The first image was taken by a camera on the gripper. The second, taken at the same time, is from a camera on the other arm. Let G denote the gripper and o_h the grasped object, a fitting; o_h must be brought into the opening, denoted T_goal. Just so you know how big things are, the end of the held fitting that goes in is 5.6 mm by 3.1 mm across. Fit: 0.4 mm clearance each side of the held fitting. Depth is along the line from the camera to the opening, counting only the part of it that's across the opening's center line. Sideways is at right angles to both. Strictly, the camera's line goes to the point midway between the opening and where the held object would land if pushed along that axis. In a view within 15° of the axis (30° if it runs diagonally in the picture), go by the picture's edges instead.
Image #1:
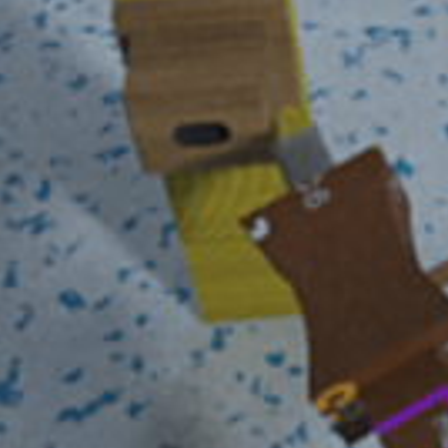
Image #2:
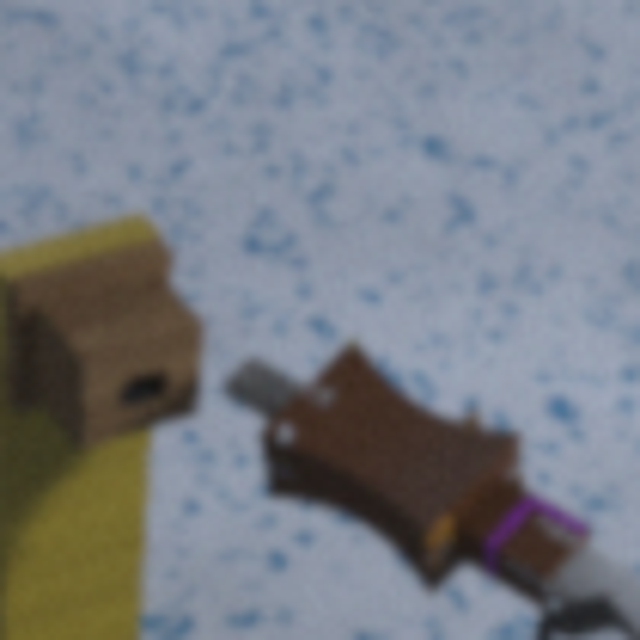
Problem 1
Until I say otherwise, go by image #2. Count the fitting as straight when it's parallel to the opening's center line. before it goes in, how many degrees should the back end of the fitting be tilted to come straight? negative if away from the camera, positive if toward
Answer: +11.2°
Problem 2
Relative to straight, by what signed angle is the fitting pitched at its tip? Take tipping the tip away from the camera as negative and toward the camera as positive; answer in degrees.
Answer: +11.2°
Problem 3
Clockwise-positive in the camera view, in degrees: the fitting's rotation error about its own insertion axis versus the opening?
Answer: -15.1°
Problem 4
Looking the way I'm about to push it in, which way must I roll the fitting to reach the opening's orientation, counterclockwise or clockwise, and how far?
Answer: Clockwise, 15.1°.
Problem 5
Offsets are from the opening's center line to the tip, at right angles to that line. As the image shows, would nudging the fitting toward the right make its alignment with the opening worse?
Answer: Yes
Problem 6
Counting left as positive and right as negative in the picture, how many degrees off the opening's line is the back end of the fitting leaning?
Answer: -15.7°
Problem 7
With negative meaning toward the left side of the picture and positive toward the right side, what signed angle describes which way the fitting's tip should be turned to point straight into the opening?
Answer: +15.7°
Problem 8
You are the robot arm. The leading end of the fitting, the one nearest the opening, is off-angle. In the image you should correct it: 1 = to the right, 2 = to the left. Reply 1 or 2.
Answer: 1
